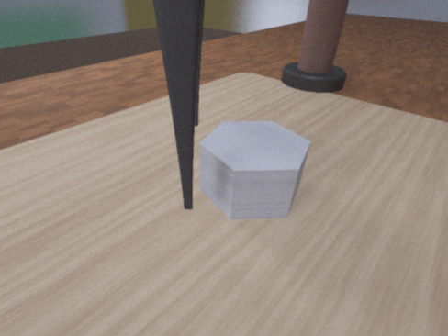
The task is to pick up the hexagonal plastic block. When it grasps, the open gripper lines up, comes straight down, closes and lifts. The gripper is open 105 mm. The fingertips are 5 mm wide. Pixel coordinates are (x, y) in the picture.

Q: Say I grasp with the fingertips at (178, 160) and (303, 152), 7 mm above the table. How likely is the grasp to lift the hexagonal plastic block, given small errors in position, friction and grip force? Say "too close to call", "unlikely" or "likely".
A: too close to call
